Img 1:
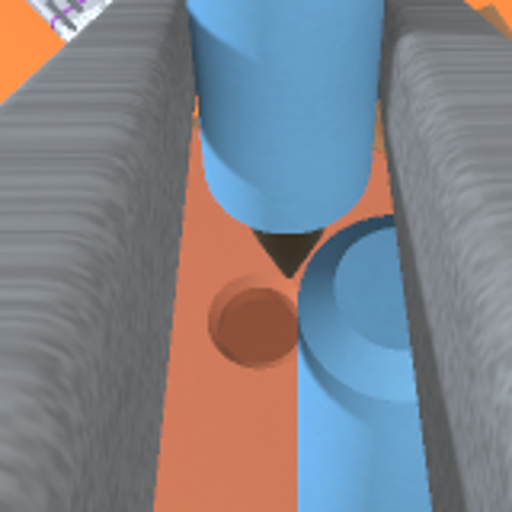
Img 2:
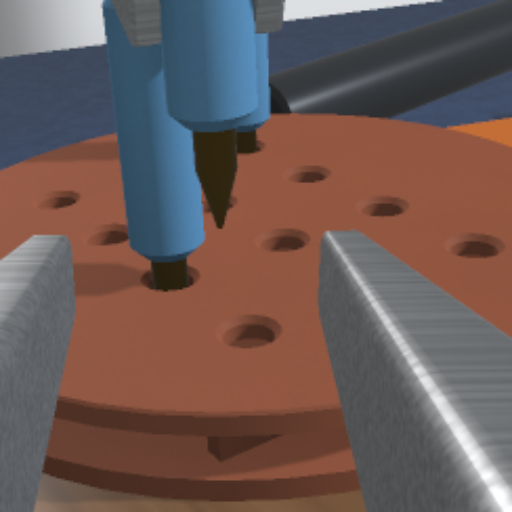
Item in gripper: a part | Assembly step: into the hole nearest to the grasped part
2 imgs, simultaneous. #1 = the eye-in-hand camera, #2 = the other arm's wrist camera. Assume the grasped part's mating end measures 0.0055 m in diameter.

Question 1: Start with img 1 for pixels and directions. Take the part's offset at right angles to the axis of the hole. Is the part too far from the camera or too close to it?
Too close to the camera, by 3 mm.

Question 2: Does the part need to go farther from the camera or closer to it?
Farther from the camera, by 3 mm.

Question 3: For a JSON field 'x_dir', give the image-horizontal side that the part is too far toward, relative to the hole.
right

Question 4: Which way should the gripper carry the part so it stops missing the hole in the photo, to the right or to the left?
It should carry it to the left.

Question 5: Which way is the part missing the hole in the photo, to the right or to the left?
It's missing it to the right.
